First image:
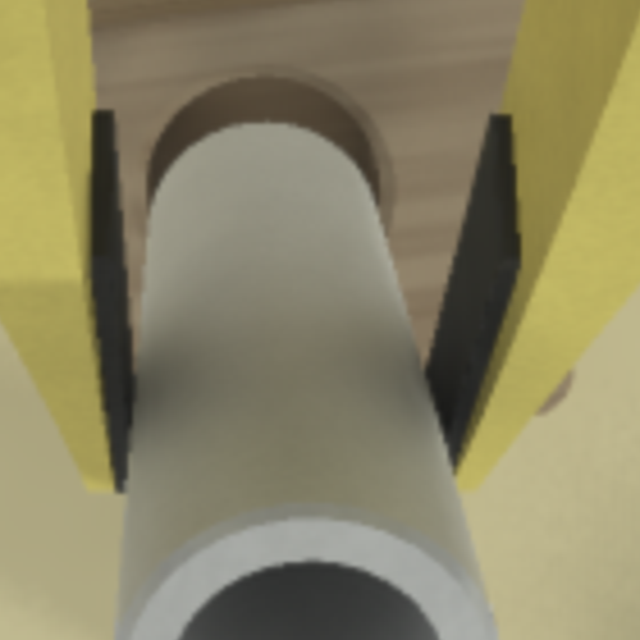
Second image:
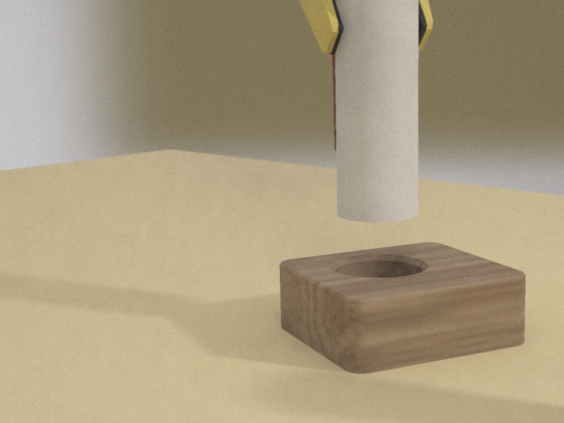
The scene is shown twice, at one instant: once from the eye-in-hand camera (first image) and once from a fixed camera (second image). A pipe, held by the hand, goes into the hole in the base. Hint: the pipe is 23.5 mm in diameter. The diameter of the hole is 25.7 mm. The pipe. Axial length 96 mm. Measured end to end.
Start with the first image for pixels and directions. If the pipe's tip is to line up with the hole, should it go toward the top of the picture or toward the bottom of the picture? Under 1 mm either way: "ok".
ok

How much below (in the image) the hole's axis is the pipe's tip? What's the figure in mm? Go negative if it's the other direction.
0.1

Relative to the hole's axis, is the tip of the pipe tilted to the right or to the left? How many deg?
0°

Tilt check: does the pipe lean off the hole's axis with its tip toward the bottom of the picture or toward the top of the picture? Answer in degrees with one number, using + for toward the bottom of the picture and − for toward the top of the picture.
0

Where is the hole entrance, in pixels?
(263, 193)

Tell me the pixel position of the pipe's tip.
(263, 233)

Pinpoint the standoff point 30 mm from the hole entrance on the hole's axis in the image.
(271, 274)

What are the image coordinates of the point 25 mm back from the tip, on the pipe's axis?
(271, 310)

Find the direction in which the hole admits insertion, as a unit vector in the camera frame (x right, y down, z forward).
[0.00, -0.45, 0.89]

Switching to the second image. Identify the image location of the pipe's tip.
(377, 214)

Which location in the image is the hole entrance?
(378, 265)

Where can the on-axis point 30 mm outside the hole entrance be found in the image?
(378, 164)

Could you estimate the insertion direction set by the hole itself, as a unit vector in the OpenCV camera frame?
[0.03, 0.98, 0.18]

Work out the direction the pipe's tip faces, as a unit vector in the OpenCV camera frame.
[0.02, 0.98, 0.18]

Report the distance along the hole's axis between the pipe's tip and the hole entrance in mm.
15.5 mm

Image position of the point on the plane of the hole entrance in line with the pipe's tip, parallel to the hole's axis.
(377, 265)

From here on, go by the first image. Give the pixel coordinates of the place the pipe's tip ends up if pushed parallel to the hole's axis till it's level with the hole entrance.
(259, 194)
